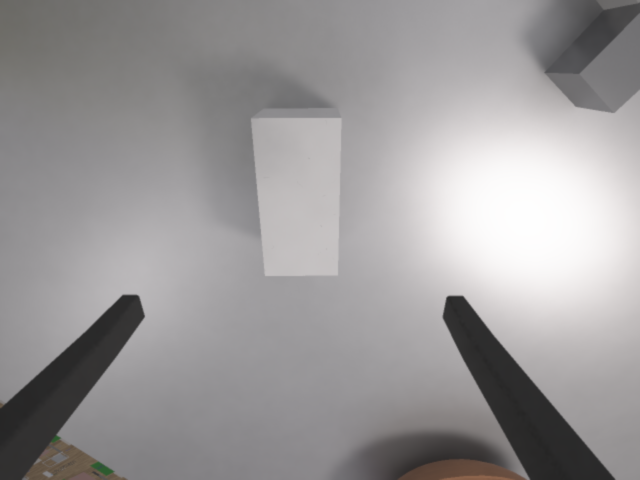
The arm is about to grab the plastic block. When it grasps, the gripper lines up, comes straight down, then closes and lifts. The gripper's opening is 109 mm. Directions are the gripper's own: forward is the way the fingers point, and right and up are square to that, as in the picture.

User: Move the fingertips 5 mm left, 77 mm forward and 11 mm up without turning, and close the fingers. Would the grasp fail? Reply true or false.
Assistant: false

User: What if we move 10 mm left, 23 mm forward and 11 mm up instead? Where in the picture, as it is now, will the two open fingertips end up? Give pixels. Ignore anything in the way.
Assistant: (137, 248) and (405, 248)

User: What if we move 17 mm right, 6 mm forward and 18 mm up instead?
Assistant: (187, 254) and (496, 255)

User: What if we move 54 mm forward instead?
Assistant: (191, 239) and (410, 240)

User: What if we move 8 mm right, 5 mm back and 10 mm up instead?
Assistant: (152, 291) and (476, 292)

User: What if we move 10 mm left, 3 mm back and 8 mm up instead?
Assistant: (102, 292) and (420, 293)

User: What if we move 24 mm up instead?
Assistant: (125, 246) and (456, 247)

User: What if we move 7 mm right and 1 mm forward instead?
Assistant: (162, 305) and (462, 306)

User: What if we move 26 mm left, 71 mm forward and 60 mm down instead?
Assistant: (175, 313) and (350, 314)
